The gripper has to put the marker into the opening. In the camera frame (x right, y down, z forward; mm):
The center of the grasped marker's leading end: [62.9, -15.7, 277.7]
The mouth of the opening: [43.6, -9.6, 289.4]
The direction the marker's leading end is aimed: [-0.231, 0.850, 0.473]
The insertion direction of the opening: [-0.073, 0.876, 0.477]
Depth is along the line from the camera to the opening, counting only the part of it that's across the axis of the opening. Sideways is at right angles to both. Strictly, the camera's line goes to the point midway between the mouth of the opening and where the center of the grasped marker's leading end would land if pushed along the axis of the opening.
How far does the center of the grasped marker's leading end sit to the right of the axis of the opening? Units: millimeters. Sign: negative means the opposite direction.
19.7
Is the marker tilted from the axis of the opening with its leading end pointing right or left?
Left
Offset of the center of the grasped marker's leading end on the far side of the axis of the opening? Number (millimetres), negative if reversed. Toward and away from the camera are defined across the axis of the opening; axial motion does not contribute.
-2.8
